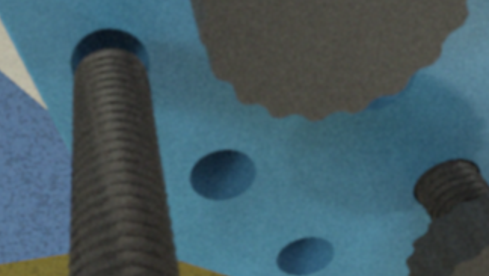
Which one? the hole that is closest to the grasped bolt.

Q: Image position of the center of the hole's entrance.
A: [110, 65]
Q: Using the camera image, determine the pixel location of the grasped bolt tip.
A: [111, 80]
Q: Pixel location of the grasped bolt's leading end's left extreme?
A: [76, 80]
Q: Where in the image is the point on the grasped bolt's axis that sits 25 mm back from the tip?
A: [115, 141]
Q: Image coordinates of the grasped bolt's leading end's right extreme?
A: [146, 80]
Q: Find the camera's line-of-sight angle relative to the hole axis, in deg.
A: 29
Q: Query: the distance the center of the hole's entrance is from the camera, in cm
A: 15.3 cm
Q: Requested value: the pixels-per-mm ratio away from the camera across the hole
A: 3.3
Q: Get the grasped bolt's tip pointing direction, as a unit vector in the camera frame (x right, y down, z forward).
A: [-0.07, -0.68, 0.73]
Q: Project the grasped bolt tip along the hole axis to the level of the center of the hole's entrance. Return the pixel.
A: [111, 64]
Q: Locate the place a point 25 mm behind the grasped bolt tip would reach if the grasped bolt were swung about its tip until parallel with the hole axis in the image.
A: [111, 137]
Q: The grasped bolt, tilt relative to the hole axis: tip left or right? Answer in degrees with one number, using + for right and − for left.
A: -2
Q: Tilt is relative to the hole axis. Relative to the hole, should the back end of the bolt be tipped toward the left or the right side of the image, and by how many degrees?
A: Toward the left side, 2 degrees
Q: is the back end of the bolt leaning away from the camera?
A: yes
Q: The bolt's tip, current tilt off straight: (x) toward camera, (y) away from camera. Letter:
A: x
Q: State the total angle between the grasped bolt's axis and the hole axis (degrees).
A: 3
